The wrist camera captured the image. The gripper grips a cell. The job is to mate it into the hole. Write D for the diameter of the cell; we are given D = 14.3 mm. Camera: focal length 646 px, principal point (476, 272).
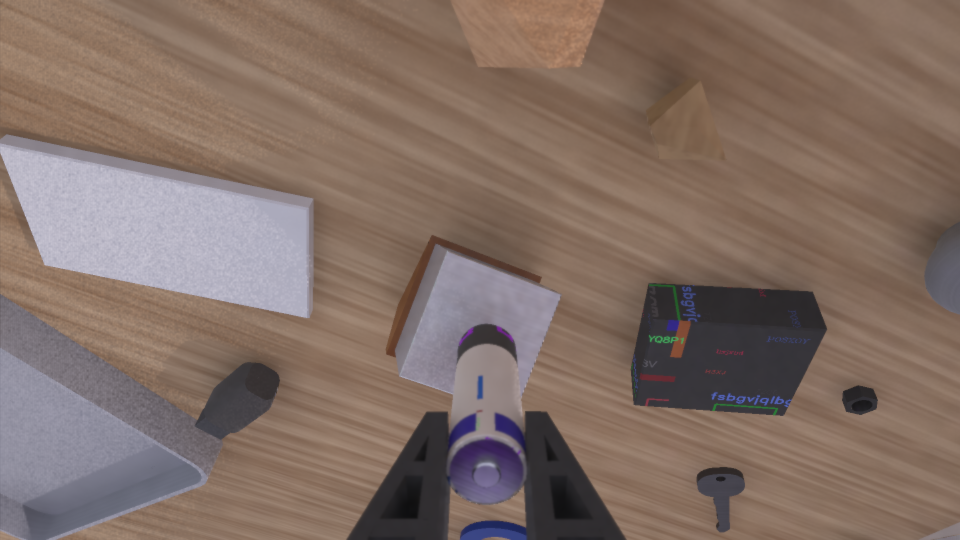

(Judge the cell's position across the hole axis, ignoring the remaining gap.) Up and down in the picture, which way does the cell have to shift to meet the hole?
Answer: Down
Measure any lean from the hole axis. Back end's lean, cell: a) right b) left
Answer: b
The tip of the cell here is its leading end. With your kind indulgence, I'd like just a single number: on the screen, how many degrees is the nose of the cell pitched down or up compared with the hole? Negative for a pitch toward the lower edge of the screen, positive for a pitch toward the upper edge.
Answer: +12°
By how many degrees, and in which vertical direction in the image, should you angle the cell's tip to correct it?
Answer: 12° down
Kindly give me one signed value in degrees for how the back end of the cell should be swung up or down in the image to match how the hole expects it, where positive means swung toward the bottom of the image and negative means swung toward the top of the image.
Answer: -12°
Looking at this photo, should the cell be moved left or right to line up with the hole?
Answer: It should be moved right.
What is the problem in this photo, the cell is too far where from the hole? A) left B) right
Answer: A
